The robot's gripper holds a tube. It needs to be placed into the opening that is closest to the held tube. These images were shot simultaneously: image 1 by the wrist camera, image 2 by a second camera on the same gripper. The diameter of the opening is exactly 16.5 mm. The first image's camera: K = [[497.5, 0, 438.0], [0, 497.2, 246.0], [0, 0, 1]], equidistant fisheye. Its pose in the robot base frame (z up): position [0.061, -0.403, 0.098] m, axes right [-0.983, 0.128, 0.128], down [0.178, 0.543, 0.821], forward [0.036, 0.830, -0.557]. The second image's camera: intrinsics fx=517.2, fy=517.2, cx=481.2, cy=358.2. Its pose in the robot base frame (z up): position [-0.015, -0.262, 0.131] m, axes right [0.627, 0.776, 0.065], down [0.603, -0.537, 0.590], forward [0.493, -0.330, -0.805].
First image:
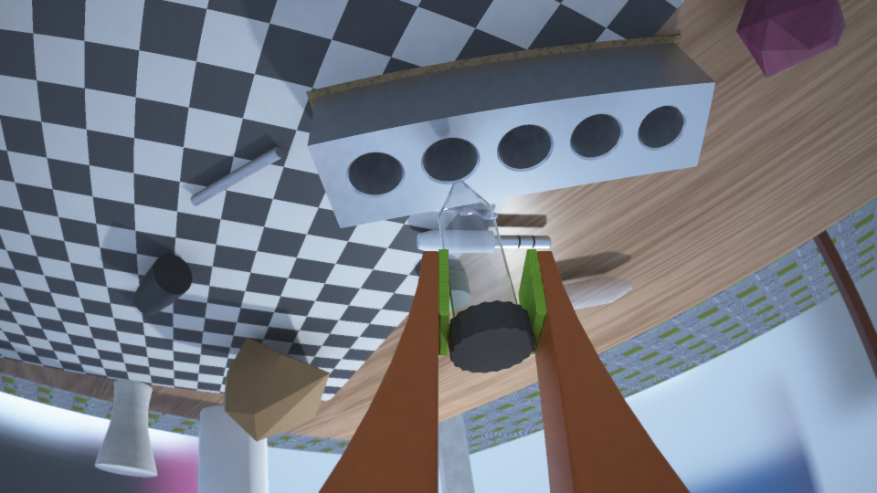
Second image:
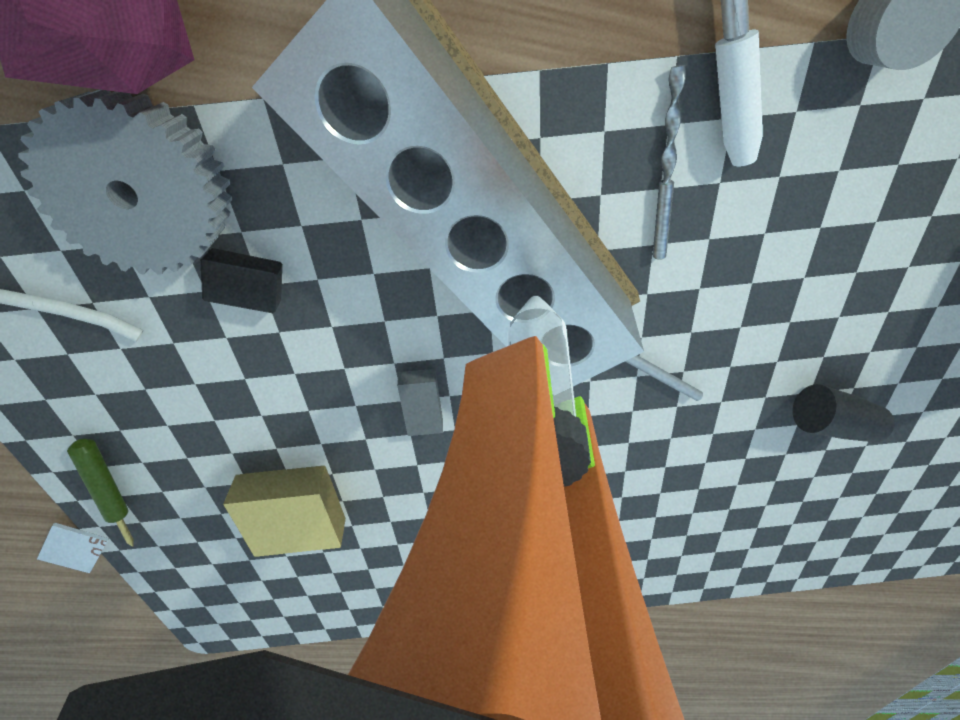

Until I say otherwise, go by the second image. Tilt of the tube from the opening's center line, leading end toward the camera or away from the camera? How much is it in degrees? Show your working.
If it were straight, the tube would be seen about 35° from end-on
It's seen about 35° from end-on
Its back end leans 35 - 35 = 0°
Answer: 0°

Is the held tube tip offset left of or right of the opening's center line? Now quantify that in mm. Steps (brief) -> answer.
Leading end at [535, 301], opening at [525, 299]
Gap along the axis ≈ 6.1 mm
Pushed straight in, it lands at [535, 289]
Its miss has a component of 10.3 px right
Scale that way ≈ 3.37 px/mm
Offset = 10.3 / 3.37 = 3.1 mm
Answer: 3.1 mm right

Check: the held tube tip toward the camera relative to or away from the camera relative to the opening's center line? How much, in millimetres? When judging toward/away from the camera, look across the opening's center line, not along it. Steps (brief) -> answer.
The second image: leading end at [535, 301], opening at [525, 299]
The first image: leading end at [459, 185], opening at [450, 161]
Let g be the gap along the axis, d the offset away from the second image's camera, and s the offset to the right in the second image
s ≈ 3.0 mm
In the second image it looks 0.7 mm out along the axis: 0.57 g + 0.82 d - 0.01 s = 0.7
In the first image it looks 7.3 mm out along the axis: 0.62 g - 0.46 d + 0.64 s = 7.3
Solving: g = 6.2 mm, d = -3.4 mm
Answer: 3.4 mm toward
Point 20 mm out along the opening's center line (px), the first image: [459, 206]
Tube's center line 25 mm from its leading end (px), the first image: [472, 246]
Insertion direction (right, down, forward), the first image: [-0.11, -0.73, 0.68]
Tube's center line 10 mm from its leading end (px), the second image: [536, 322]
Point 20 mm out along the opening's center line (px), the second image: [525, 342]
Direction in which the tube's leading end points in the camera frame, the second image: [0.05, -0.66, 0.75]
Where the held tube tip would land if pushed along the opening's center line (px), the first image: [456, 172]

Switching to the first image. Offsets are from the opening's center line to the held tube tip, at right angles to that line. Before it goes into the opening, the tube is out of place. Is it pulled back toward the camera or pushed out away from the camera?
Pushed out
